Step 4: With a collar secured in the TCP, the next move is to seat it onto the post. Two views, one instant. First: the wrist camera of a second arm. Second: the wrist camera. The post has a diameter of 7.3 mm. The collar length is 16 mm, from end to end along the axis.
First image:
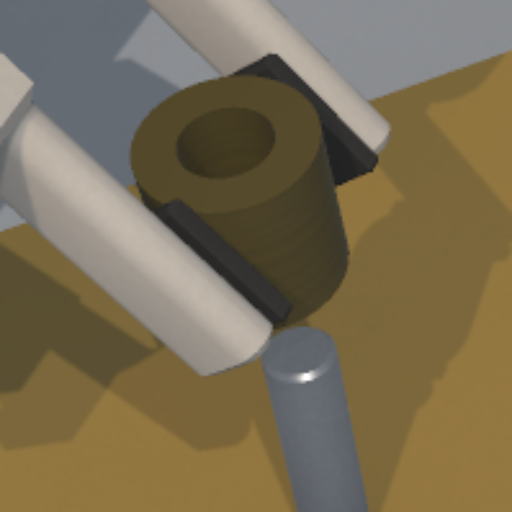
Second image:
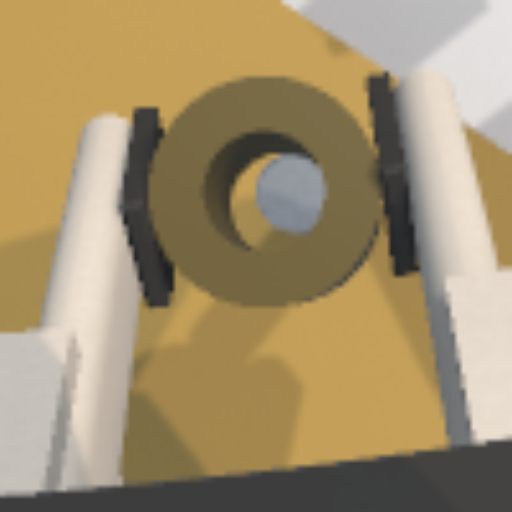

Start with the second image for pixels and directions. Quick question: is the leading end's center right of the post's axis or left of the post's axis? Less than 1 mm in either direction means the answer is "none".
none

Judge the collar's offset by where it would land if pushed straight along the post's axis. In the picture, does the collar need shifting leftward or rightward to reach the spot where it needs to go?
It needs shifting leftward.

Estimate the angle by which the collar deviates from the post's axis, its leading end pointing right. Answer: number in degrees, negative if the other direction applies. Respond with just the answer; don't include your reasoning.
-4

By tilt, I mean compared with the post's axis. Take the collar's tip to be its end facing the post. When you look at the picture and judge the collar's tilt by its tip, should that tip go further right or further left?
The tip should go further right.

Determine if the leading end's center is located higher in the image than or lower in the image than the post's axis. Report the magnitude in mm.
Lower, 1.7 mm

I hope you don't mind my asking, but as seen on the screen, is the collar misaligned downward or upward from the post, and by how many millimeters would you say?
Downward, 1.7 mm
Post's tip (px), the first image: [298, 350]
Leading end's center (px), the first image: [260, 266]
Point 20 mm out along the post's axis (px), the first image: [265, 198]
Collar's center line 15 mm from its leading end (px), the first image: [227, 151]
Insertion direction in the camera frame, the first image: [0.05, 0.66, 0.75]
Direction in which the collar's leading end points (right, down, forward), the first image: [0.07, 0.61, 0.79]
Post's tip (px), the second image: [293, 191]
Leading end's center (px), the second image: [282, 204]
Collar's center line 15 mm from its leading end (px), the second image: [264, 192]
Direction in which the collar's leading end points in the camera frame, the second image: [0.10, 0.15, 0.98]
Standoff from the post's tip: 11.3 mm
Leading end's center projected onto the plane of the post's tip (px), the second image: [300, 210]
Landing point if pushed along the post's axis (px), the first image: [279, 349]

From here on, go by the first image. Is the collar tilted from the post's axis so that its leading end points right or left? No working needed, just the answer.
Right
